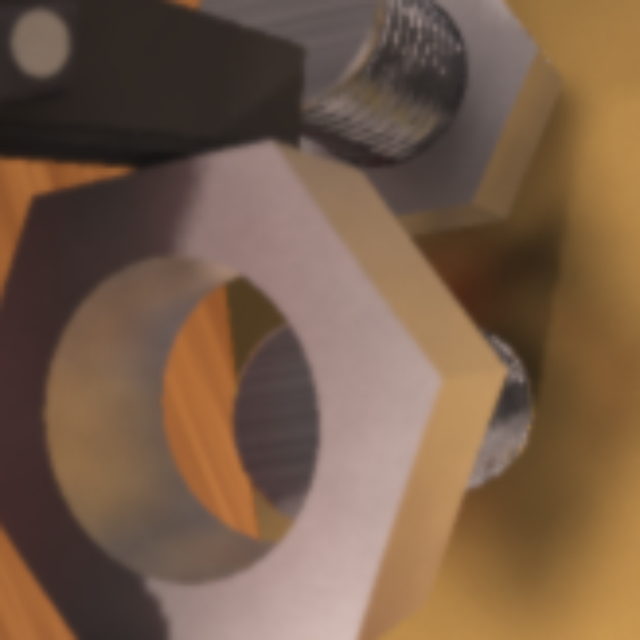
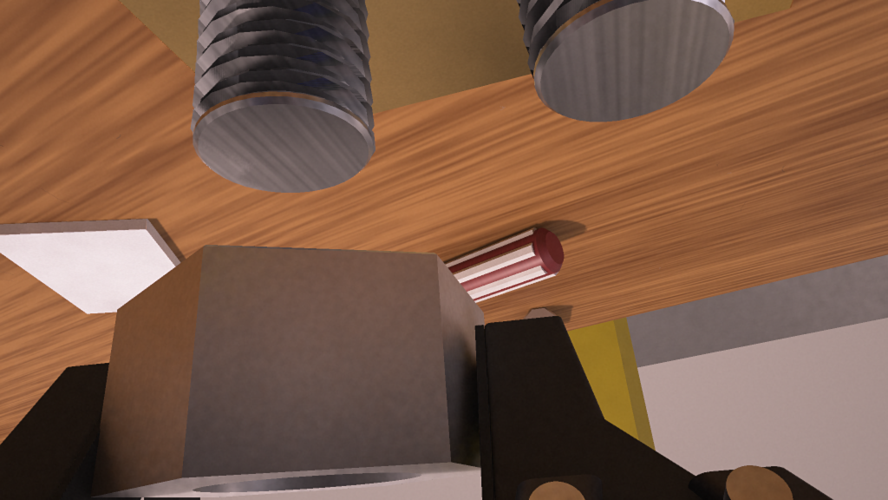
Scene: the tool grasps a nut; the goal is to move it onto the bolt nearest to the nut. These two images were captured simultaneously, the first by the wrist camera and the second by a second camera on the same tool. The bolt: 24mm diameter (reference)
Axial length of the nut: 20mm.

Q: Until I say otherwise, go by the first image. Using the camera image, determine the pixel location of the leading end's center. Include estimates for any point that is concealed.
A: (278, 405)
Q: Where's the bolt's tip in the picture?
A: (324, 421)
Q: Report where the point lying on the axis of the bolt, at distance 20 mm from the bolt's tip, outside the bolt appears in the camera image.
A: (248, 430)
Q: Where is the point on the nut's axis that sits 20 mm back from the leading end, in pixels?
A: (177, 421)
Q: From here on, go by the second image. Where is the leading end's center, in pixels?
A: (314, 308)
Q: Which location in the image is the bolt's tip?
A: (286, 153)
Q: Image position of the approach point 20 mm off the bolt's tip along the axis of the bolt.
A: (286, 296)
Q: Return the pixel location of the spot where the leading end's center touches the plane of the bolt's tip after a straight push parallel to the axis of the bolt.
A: (311, 164)
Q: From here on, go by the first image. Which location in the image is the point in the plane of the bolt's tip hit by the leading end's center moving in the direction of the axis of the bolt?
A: (354, 400)
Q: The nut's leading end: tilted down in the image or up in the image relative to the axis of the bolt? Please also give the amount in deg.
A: up, 2°
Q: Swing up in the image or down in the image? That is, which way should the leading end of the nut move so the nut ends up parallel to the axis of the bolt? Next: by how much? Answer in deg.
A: down, 2°
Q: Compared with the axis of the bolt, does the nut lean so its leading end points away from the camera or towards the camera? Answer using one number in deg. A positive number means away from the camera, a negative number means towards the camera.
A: -1
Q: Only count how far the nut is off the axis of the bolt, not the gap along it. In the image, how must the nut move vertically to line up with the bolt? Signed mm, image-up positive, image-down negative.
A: -2.0 mm
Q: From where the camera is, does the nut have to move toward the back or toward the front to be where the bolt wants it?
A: back
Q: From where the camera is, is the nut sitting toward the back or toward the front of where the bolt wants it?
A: front
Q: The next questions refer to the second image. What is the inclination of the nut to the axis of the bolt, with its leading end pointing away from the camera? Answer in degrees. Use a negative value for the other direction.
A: 0
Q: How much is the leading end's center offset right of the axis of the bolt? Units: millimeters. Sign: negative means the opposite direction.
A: 3.4
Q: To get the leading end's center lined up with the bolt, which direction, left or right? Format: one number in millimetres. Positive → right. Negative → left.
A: -3.4
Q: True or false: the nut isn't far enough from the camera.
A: False
